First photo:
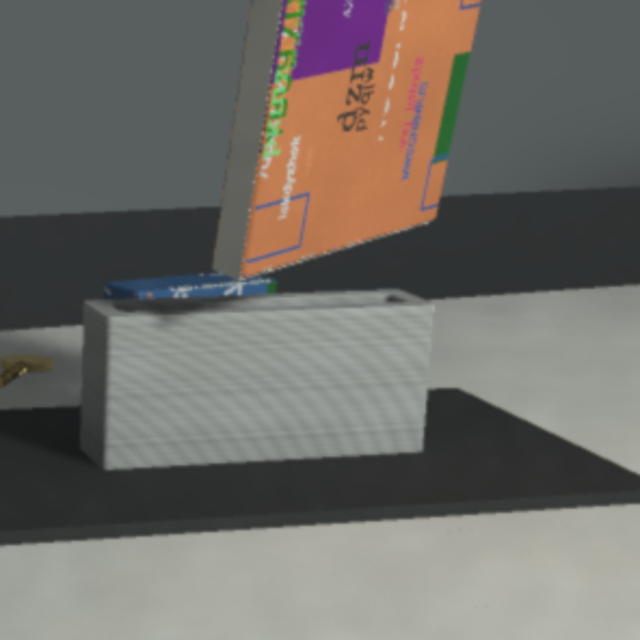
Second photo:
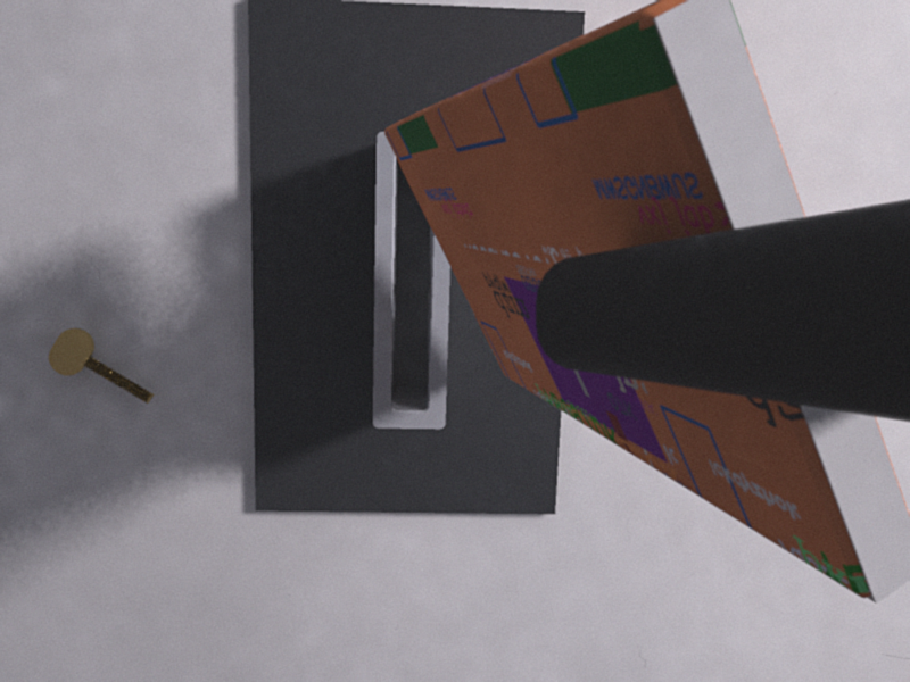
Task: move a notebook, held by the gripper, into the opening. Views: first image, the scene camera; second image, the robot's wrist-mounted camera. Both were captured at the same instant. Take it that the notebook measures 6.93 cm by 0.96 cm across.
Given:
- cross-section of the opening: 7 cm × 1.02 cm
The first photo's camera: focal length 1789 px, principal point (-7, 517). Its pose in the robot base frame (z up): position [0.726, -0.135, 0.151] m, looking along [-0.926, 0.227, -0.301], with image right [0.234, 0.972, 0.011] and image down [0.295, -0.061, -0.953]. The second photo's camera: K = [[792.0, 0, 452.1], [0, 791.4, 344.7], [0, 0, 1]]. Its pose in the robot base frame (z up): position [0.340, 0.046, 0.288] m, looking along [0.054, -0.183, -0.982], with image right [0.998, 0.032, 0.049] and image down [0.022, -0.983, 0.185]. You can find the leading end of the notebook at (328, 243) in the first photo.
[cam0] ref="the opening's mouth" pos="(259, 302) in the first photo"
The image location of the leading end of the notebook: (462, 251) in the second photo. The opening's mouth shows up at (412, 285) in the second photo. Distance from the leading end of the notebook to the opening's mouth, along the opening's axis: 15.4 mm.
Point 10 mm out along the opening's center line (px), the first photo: (262, 259)
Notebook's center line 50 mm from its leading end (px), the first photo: (368, 21)
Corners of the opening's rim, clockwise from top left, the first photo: (109, 303), (388, 293), (407, 301), (122, 312)
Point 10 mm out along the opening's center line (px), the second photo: (412, 289)
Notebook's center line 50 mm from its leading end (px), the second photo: (537, 266)
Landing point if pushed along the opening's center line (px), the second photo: (459, 247)
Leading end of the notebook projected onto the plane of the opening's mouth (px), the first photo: (323, 311)

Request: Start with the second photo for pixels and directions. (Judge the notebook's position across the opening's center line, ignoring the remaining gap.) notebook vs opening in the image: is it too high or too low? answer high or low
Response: high

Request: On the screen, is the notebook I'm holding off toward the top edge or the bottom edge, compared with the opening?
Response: top

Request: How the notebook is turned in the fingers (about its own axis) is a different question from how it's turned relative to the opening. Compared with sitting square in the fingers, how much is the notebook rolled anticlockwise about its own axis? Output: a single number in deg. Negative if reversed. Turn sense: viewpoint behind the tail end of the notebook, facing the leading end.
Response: 29

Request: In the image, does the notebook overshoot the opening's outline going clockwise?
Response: No.

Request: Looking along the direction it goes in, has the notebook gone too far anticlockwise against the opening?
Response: Yes

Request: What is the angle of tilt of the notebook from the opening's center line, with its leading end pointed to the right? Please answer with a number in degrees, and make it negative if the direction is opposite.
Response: -13

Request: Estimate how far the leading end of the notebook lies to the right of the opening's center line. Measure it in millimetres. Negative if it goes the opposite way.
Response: 13

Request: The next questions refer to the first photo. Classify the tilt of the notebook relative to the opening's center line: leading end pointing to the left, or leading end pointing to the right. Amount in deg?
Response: Left, 6 deg

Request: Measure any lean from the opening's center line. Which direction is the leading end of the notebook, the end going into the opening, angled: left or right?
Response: left

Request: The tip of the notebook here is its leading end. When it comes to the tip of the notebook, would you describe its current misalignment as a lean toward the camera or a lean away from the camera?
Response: Away
